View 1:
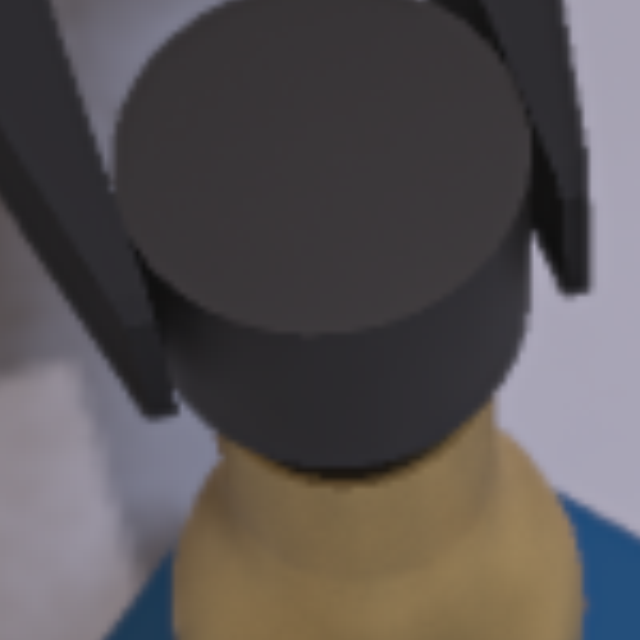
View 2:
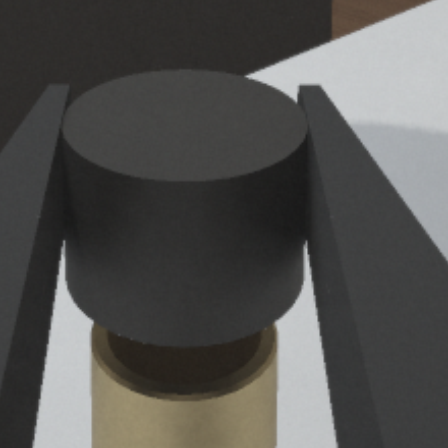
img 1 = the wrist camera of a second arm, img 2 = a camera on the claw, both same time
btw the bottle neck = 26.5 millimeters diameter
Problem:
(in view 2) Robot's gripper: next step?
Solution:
It's lined up and straight, so guide it straight on.

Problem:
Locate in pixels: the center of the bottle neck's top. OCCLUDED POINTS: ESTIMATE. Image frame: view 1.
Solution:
(347, 354)

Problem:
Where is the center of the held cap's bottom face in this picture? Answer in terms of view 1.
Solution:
(339, 299)

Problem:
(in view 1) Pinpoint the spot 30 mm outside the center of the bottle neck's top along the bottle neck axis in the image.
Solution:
(322, 163)

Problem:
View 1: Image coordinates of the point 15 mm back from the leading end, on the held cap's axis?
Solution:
(327, 203)

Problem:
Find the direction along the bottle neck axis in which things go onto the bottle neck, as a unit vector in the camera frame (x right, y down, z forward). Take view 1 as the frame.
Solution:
[0.02, 0.38, 0.93]

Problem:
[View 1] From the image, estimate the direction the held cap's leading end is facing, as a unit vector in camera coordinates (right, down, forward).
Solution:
[0.02, 0.38, 0.93]

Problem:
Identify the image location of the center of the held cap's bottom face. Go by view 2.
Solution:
(184, 269)

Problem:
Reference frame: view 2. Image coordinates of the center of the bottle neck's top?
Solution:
(184, 330)

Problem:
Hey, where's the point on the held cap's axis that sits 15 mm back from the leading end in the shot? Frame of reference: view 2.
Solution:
(184, 169)

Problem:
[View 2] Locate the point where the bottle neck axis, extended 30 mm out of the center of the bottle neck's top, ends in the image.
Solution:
(184, 131)

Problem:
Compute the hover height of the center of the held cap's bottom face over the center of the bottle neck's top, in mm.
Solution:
9

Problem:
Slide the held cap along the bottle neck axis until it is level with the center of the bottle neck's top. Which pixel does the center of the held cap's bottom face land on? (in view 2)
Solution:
(184, 330)

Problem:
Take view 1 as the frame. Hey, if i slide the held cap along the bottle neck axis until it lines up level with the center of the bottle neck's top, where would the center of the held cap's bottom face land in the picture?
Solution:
(346, 354)
